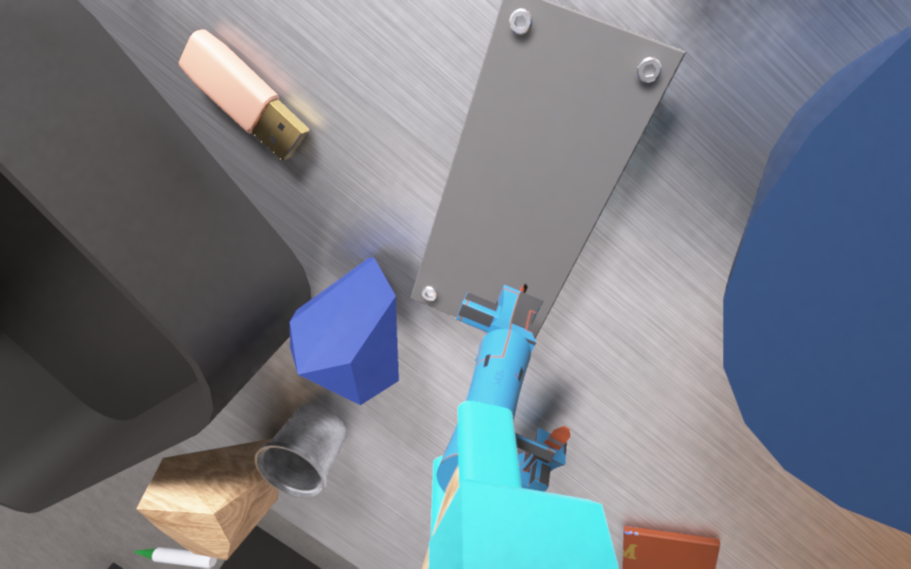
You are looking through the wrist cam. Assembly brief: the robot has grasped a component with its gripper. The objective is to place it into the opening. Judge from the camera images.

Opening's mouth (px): (523, 293)
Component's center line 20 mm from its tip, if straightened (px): (508, 332)
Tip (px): (521, 289)
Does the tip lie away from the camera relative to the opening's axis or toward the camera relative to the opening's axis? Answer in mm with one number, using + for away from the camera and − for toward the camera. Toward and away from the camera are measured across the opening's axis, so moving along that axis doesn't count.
-7.1
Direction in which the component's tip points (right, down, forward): [0.24, -0.48, 0.84]
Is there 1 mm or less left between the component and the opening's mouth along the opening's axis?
No
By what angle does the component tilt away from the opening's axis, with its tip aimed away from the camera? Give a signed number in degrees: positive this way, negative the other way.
1
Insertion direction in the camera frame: [0.25, -0.49, 0.83]
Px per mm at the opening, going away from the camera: 2.9
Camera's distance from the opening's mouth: 14.2 cm
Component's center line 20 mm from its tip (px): (509, 331)
